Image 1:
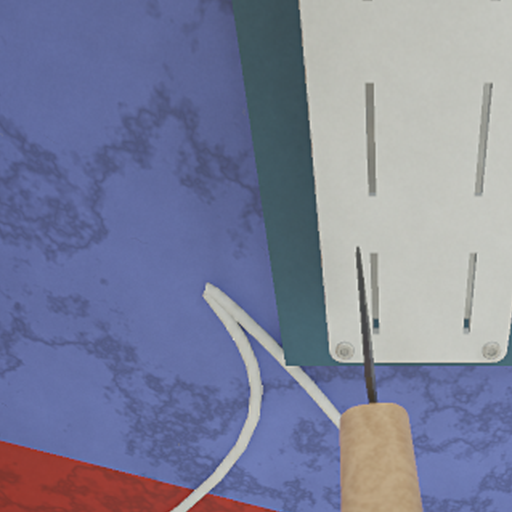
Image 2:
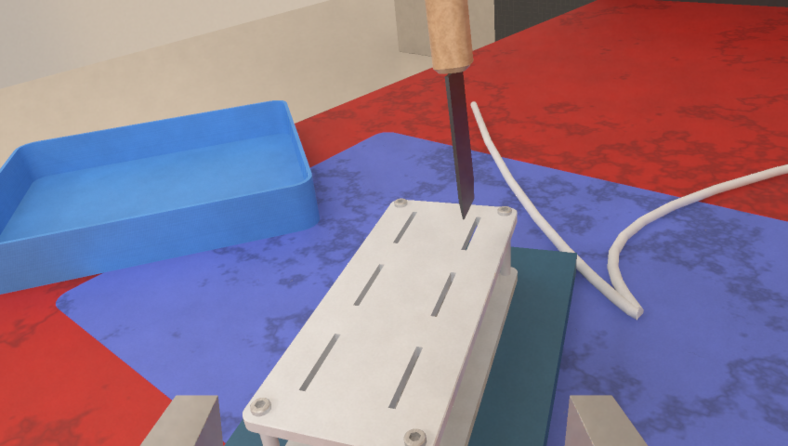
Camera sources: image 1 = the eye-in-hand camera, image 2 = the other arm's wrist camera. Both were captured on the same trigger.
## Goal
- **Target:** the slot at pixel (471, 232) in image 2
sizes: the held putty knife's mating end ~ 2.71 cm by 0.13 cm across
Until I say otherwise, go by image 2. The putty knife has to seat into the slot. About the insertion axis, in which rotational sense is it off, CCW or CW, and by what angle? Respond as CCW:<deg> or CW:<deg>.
CCW:4
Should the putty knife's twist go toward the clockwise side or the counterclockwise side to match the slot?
clockwise
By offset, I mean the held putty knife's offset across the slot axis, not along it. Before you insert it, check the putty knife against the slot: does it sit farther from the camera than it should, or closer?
Closer
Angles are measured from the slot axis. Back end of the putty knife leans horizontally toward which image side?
Left
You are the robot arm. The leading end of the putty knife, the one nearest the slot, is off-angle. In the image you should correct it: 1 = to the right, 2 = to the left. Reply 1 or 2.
2
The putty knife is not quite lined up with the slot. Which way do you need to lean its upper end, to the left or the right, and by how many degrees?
To the right, 3°
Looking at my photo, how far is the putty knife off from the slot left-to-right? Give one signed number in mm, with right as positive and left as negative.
-1 mm
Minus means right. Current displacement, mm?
1 mm
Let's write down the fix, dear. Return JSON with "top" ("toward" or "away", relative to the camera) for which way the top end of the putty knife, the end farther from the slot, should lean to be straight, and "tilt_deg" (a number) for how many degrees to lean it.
{"top": "toward", "tilt_deg": 8}
